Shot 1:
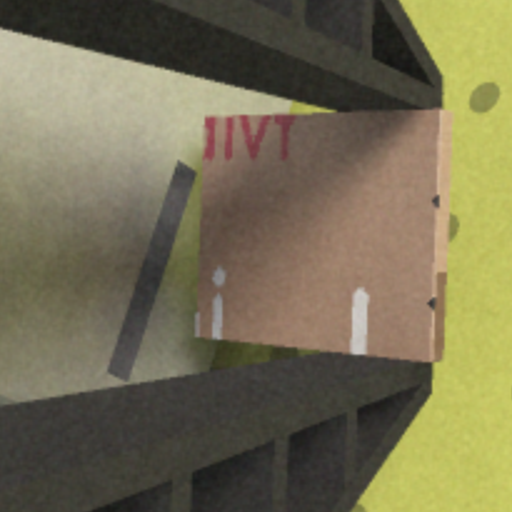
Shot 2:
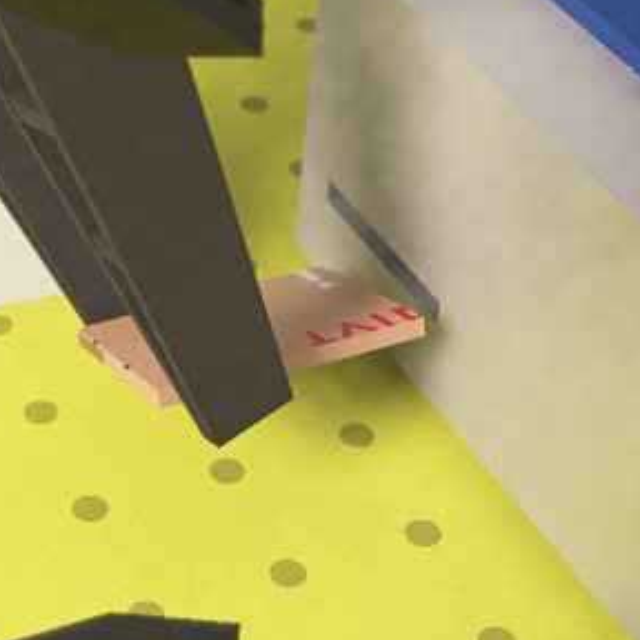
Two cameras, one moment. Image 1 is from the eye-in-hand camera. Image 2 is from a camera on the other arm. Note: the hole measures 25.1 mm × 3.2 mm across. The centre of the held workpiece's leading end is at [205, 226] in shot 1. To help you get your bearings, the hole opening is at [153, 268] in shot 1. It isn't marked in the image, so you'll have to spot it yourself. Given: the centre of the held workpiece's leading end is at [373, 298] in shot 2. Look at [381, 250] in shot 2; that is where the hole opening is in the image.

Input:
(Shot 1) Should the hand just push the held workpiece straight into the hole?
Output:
No. Tilt the held workpiece's rear end 2 degrees up in the image, pivoting on its leading end. Roll it 23 degrees clockwise, as seen from its rear end. Shift the held workpiece 4.6 mm down in the image and 3.7 mm towards the camera. Then push it straight in.
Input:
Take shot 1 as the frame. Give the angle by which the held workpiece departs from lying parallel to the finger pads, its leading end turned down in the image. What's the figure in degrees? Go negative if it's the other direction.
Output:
0
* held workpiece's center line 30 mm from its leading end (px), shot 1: [426, 235]
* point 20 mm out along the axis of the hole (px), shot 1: [292, 270]
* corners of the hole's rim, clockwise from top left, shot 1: [177, 159], [197, 172], [127, 382], [106, 372]
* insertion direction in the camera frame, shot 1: [-0.82, 0.01, 0.58]
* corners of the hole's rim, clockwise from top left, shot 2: [329, 179], [440, 303], [437, 324], [327, 201]
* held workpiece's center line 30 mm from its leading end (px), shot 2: [132, 362]
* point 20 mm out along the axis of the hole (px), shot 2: [230, 294]
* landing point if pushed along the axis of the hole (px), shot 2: [405, 288]
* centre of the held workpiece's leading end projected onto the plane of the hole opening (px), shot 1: [178, 227]
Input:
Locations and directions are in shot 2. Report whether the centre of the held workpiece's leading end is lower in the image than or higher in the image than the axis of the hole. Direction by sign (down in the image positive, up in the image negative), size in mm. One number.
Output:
5.1
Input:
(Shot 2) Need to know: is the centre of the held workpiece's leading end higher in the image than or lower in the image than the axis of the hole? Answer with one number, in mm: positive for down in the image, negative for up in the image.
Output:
5.1
